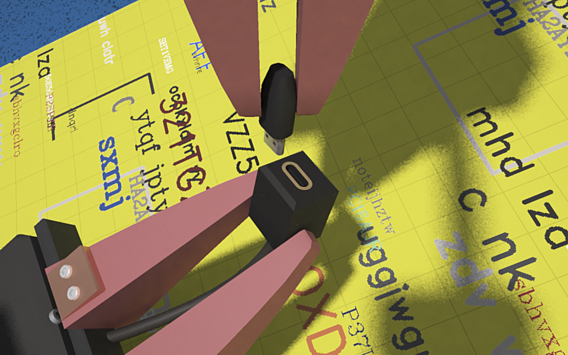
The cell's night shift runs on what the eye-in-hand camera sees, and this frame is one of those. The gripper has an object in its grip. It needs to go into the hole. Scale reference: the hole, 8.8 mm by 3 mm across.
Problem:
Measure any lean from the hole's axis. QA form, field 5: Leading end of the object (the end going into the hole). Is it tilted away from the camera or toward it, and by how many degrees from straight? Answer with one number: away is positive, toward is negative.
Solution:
-2°
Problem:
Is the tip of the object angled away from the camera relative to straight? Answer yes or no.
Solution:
no
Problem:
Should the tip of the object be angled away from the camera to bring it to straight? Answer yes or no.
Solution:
yes
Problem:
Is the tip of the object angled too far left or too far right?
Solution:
Too far right
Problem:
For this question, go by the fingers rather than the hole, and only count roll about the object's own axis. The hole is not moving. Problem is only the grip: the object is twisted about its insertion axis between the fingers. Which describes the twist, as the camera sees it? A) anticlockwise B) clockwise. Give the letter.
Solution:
A
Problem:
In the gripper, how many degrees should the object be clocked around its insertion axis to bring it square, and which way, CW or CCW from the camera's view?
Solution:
32° CW
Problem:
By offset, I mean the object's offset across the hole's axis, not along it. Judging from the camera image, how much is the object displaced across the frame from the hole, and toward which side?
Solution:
8.4 mm toward the left
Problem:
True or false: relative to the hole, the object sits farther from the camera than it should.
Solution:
True
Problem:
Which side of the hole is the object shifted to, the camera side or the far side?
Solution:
The far side, 7.8 mm.
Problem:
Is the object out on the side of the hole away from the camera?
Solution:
Yes
